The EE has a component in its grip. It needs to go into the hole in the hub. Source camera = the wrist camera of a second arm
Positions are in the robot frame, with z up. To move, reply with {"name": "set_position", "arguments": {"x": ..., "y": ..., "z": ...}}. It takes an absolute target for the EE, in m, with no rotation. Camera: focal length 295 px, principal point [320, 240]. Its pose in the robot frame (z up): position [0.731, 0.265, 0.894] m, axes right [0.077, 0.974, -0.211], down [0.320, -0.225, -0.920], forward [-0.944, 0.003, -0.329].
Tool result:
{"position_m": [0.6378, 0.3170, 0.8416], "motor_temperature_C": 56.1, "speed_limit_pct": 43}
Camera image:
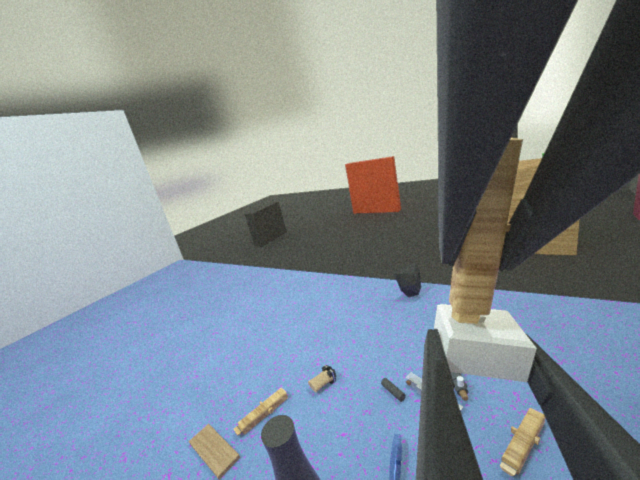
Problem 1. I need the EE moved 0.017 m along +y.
{"name": "set_position", "arguments": {"x": 0.6378, "y": 0.3340, "z": 0.8416}}
